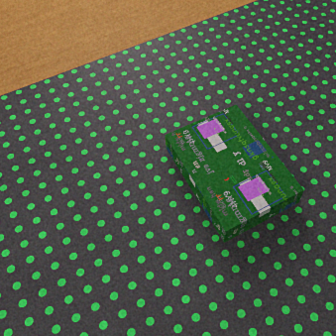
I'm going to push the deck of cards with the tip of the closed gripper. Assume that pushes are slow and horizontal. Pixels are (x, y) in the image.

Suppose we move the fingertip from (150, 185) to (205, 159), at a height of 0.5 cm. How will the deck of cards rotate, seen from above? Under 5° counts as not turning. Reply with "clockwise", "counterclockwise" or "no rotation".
clockwise
